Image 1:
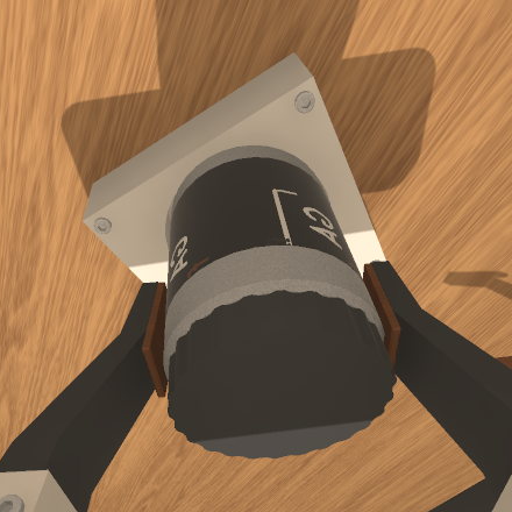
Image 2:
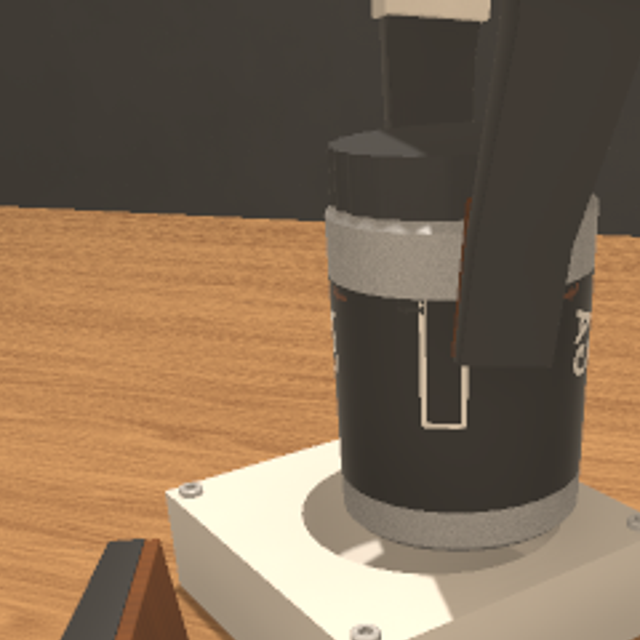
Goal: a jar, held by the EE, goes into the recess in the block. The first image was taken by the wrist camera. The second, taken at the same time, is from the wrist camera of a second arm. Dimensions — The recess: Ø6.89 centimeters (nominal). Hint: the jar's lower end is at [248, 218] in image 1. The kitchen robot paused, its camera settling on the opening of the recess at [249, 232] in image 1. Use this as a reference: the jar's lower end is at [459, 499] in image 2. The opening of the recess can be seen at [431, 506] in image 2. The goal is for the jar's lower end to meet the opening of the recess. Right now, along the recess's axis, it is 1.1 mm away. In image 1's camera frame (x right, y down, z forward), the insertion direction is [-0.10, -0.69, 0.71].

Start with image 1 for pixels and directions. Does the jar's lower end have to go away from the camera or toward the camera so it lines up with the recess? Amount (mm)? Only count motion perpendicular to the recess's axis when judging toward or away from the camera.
7.5 mm away
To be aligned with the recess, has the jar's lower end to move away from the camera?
yes
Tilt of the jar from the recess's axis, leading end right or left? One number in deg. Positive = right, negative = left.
2
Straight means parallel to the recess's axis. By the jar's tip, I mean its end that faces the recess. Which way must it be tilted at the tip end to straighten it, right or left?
left
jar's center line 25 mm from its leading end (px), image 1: [255, 256]
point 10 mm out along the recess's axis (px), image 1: [252, 246]
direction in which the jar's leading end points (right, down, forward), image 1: [-0.07, -0.71, 0.70]
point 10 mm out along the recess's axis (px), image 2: [431, 472]
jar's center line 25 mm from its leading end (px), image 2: [459, 409]
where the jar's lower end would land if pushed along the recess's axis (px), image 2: [459, 503]
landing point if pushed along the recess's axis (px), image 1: [248, 216]
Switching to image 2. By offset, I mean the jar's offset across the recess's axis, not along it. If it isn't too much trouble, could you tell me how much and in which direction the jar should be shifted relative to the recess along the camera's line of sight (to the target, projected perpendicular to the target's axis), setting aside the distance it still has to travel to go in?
1.8 mm toward the camera
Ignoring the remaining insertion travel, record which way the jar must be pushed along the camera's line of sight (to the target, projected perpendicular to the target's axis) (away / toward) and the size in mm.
Toward, 1.8 mm
